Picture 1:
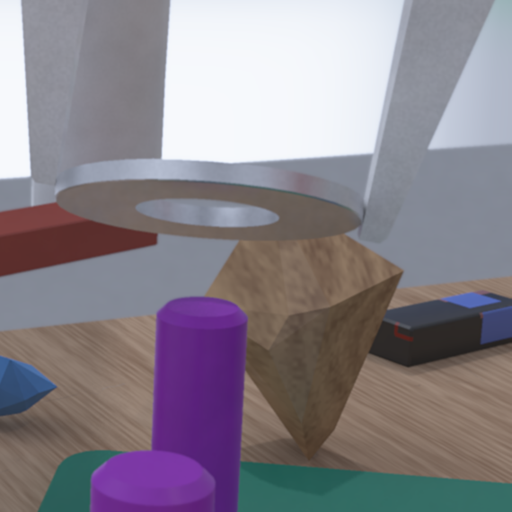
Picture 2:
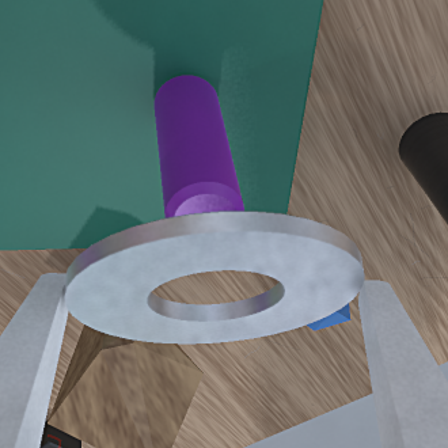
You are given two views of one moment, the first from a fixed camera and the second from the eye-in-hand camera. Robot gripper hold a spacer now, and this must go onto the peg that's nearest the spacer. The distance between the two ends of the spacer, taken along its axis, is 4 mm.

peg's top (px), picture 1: [202, 306]
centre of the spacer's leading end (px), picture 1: [206, 213]
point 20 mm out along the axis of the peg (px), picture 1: [206, 211]
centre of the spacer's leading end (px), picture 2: [214, 280]
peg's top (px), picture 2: [205, 219]
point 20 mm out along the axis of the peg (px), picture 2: [215, 278]
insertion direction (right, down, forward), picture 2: [-0.13, -0.65, 0.75]
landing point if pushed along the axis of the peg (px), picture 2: [205, 222]
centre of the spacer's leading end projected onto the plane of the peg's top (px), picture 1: [202, 304]
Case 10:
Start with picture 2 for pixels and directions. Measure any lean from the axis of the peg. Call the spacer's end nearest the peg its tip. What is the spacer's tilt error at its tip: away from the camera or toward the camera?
The tip is off by 23° toward the camera.
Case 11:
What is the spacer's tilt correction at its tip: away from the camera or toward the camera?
The tip needs 23° away from the camera.
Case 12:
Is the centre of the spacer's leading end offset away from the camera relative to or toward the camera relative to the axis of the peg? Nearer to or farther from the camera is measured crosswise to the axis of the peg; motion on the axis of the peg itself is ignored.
away
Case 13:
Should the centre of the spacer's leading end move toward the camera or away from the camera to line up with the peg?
toward
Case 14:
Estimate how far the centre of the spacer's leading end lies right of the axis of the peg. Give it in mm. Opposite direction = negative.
-0.2
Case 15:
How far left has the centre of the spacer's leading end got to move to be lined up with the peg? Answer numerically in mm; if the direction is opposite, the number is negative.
-0.2
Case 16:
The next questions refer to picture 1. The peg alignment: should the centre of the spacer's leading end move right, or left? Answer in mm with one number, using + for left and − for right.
+0.1
